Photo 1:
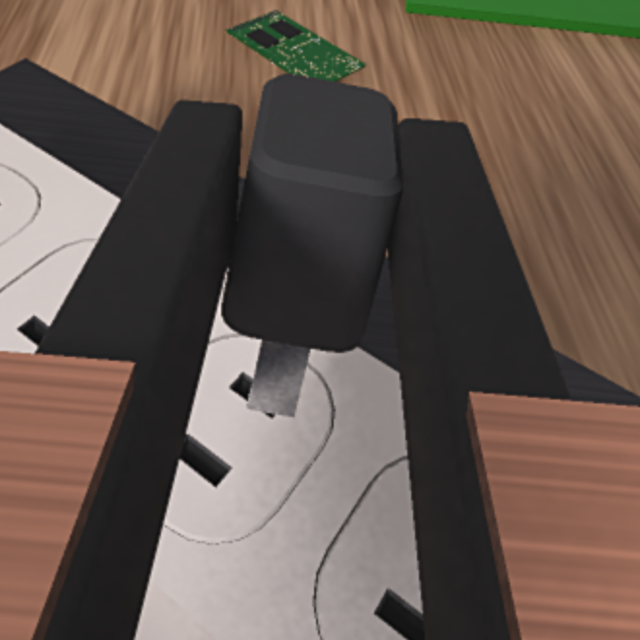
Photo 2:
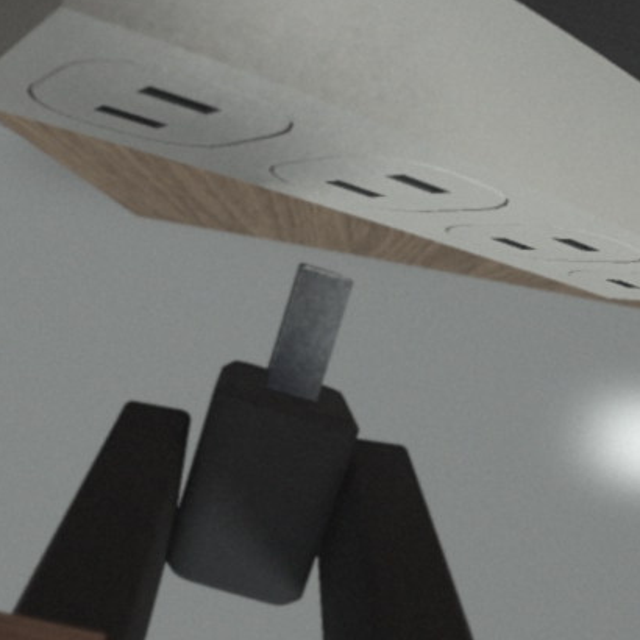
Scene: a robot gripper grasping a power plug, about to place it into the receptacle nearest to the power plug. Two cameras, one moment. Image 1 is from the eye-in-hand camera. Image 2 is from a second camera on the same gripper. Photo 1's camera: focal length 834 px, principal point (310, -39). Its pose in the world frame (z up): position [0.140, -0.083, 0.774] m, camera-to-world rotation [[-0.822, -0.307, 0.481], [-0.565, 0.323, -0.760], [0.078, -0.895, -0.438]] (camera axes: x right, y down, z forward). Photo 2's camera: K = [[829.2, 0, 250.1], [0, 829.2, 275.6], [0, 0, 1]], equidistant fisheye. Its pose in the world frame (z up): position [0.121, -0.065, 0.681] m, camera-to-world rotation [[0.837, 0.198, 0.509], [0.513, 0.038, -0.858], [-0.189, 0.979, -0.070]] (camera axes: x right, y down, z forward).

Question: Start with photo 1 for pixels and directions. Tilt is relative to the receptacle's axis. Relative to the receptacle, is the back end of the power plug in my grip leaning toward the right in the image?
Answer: Yes

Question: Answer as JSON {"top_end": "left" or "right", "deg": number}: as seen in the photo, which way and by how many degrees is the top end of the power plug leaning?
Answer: {"top_end": "right", "deg": 6}

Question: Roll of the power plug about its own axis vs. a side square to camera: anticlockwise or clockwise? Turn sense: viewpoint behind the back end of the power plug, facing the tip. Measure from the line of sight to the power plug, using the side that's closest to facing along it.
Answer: Anticlockwise

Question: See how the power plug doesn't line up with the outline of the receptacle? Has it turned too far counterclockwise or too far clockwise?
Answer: counterclockwise

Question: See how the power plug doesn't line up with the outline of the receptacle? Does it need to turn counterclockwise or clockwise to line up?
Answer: clockwise

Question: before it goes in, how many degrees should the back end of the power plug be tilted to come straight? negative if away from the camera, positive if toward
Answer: +6°

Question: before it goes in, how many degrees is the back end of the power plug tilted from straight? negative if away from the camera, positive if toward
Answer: -6°
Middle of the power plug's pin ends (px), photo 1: (274, 372)
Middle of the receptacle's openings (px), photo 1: (230, 425)
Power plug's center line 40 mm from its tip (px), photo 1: (330, 126)
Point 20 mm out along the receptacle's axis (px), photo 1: (235, 329)
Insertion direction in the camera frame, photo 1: [-0.08, 0.90, 0.44]
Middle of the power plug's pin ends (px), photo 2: (325, 270)
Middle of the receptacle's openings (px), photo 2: (385, 186)
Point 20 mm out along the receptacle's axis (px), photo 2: (357, 340)
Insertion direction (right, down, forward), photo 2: [0.19, -0.98, 0.07]
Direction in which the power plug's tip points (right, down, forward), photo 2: [0.29, -0.96, -0.04]
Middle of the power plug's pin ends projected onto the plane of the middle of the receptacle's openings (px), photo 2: (341, 178)
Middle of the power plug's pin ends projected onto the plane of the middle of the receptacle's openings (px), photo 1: (269, 428)

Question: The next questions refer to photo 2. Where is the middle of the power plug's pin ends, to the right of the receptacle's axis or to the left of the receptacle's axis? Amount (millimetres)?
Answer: Left, 6 mm

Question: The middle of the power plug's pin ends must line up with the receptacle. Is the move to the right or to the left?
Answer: Right
